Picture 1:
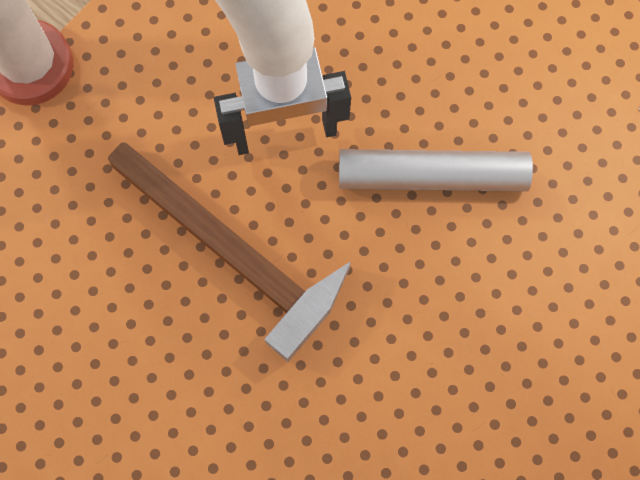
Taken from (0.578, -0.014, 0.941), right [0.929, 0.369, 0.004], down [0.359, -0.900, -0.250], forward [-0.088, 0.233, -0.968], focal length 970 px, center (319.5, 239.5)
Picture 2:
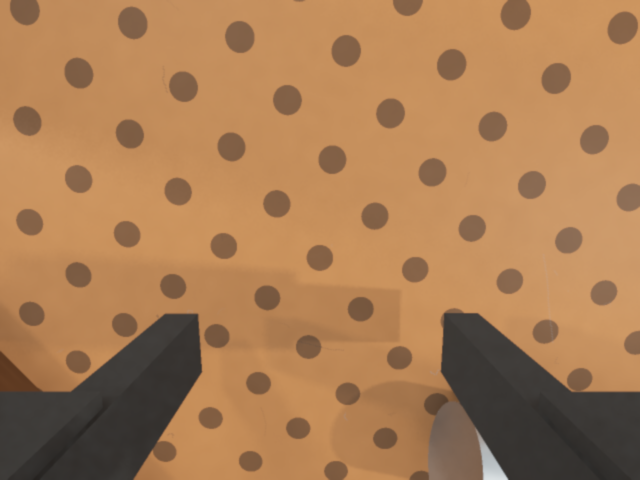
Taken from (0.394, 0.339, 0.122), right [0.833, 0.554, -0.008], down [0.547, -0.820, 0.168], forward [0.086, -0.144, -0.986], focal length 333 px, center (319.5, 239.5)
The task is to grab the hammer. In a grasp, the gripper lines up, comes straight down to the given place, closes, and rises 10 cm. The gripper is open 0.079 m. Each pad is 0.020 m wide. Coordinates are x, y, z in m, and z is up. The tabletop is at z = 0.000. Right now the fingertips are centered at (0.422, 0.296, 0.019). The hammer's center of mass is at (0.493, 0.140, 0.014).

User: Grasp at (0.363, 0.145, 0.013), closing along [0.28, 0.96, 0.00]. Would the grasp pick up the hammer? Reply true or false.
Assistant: false
